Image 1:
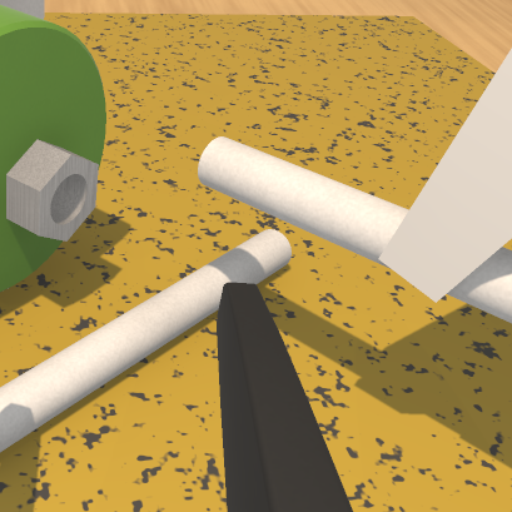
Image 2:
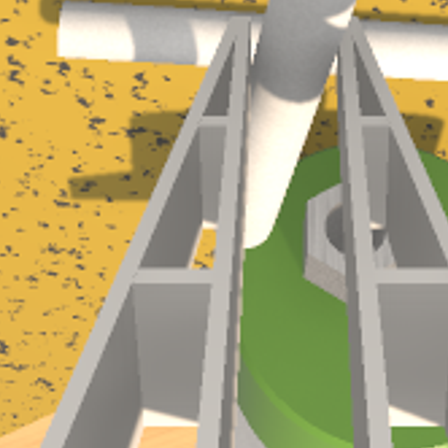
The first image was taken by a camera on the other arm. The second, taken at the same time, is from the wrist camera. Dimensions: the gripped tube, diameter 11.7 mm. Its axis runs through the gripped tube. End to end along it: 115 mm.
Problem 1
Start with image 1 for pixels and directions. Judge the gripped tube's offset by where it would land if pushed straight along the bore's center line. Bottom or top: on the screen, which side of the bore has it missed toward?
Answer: top
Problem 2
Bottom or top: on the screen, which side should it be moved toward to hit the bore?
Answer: bottom
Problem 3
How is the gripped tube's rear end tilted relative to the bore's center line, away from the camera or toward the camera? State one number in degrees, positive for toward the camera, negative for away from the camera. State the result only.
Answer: 7
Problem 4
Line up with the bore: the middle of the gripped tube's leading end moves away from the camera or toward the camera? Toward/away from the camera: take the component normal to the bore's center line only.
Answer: toward
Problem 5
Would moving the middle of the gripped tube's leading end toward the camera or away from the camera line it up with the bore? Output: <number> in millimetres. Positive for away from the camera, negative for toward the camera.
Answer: -14
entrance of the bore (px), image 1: [69, 199]
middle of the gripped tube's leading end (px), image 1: [215, 161]
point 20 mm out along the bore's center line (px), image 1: [135, 232]
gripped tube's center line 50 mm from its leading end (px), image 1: [412, 245]
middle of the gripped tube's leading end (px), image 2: [242, 217]
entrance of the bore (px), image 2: [355, 227]
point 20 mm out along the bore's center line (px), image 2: [366, 177]
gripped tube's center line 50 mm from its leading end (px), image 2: [288, 73]
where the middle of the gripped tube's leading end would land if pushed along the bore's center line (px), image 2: [238, 274]
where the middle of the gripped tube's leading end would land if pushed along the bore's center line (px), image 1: [137, 129]
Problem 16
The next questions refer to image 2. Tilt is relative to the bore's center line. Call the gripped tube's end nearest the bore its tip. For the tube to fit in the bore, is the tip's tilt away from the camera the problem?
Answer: Yes
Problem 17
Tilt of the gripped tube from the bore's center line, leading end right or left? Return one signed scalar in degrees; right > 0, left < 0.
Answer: -7
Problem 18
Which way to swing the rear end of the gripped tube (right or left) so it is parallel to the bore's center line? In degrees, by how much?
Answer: left, 7 deg
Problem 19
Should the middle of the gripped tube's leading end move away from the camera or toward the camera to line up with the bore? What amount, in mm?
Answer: away, 14 mm
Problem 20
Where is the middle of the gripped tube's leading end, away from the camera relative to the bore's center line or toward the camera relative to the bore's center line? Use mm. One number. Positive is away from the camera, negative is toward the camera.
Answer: -14
